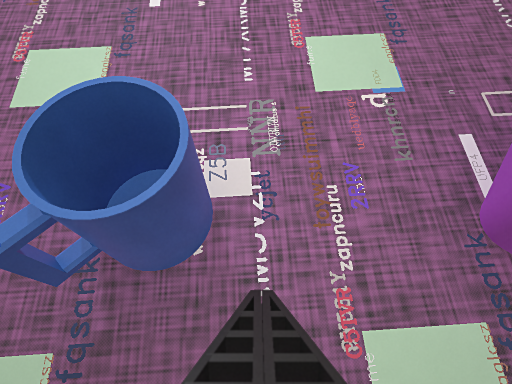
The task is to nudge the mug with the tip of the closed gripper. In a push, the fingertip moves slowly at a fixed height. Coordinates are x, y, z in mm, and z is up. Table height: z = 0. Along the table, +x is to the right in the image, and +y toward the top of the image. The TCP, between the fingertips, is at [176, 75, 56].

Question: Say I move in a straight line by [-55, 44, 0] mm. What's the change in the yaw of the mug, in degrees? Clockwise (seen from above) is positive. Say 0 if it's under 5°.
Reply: 0
